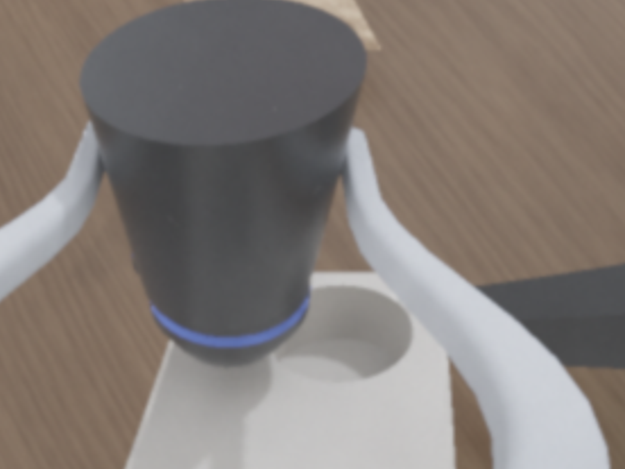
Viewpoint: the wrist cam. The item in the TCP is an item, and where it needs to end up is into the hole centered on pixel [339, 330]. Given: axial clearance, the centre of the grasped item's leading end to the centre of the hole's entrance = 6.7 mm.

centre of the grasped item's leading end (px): [229, 322]
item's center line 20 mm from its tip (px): [228, 226]
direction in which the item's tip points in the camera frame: [0.05, 0.86, 0.52]
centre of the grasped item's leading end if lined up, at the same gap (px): [340, 299]
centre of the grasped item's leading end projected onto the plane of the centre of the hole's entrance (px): [232, 352]
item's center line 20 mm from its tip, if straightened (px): [219, 215]

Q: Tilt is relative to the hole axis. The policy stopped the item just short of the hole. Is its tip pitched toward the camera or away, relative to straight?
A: Its tip is pitched away from the camera.

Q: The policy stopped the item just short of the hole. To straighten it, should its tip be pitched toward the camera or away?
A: Its tip should be pitched toward the camera.

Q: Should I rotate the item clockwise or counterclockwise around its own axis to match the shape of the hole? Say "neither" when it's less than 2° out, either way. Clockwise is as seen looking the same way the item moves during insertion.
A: counterclockwise

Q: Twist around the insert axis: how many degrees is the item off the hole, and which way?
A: 24.2°, clockwise

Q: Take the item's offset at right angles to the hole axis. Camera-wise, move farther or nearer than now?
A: Farther

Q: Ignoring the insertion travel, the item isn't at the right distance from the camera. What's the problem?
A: It's too close to the camera.

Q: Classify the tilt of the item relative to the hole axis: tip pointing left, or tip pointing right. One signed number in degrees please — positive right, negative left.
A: -3.8

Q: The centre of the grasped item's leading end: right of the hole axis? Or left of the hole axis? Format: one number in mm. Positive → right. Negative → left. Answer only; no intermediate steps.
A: -18
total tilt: 8.2°
